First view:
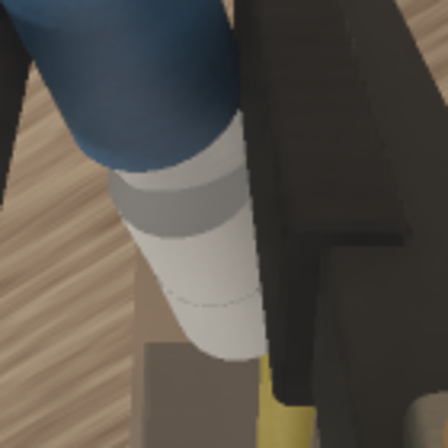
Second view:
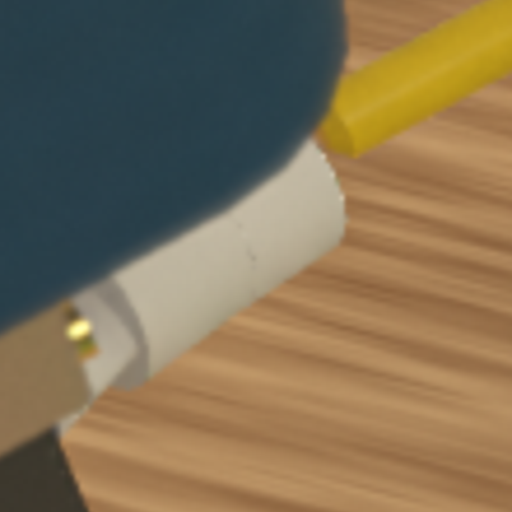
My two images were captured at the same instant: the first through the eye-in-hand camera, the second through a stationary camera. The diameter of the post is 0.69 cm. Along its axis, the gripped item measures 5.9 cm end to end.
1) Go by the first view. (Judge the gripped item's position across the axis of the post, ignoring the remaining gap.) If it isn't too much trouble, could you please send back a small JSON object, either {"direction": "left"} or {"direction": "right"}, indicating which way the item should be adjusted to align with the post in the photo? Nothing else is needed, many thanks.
{"direction": "right"}

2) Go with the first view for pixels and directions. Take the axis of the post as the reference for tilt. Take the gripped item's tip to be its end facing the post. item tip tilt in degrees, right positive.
13

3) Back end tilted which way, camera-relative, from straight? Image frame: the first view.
Toward the camera.

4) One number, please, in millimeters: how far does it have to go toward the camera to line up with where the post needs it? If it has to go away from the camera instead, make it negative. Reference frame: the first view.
-6.6 mm

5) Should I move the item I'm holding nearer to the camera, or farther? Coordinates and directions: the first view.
I should move it farther.
